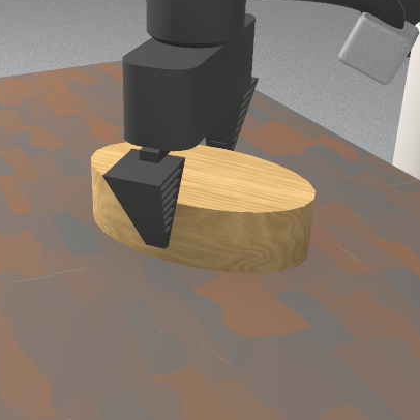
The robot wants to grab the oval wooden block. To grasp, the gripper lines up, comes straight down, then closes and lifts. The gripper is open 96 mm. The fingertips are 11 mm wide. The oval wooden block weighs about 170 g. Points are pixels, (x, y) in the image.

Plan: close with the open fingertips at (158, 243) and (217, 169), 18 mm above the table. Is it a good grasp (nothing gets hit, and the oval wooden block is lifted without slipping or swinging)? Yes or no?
Yes
